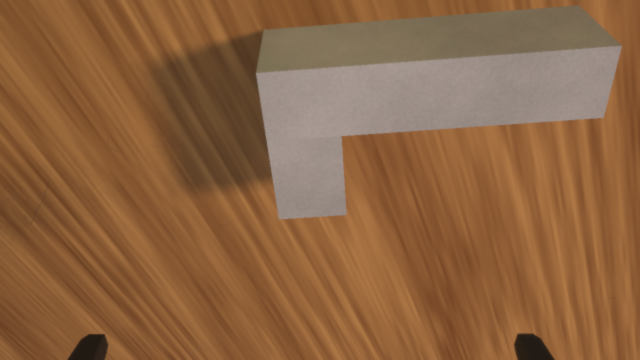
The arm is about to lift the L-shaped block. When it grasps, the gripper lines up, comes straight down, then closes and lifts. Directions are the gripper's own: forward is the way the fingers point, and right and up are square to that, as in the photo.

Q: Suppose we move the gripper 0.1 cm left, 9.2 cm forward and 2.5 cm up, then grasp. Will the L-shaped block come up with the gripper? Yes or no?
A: No

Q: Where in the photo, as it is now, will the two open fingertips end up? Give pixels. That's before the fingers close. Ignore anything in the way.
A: (176, 27) and (441, 29)

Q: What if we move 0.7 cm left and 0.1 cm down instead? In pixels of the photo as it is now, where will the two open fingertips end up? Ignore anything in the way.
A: (70, 343) and (478, 342)
